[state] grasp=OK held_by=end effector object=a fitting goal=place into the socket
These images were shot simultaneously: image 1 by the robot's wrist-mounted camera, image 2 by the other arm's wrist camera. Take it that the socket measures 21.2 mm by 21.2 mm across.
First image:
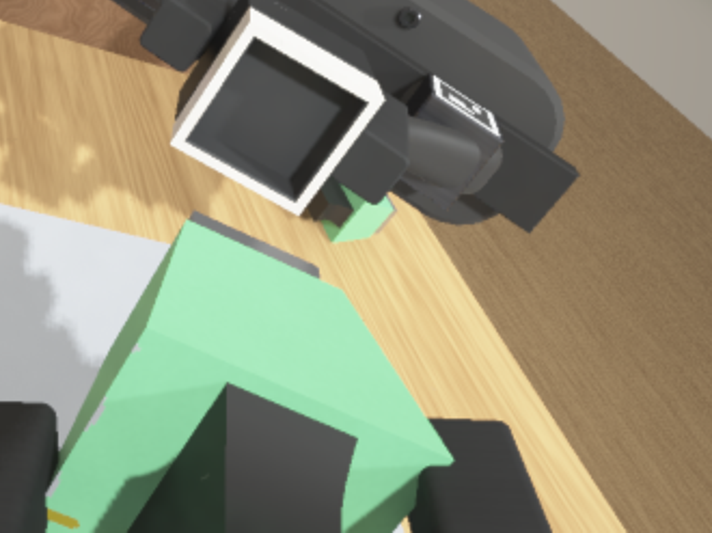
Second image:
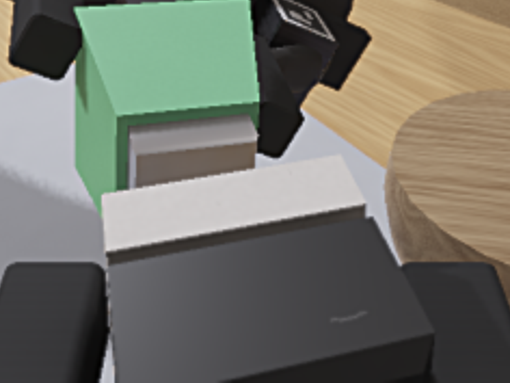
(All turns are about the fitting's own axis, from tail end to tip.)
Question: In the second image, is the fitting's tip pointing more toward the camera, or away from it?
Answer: toward

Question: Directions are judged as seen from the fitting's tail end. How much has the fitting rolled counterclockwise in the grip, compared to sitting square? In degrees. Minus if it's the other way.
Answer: -26.9
